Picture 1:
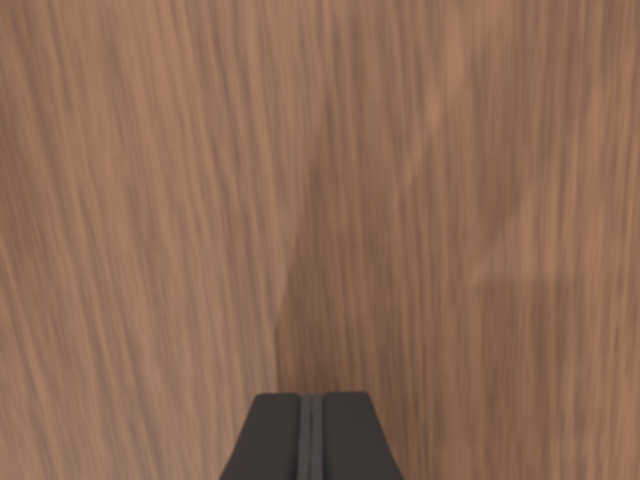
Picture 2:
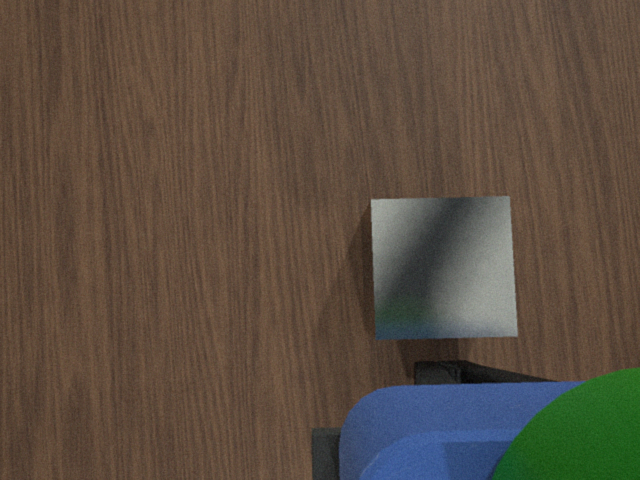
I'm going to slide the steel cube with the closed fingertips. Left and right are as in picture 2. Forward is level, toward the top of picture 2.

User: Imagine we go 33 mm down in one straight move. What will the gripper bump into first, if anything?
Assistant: The table
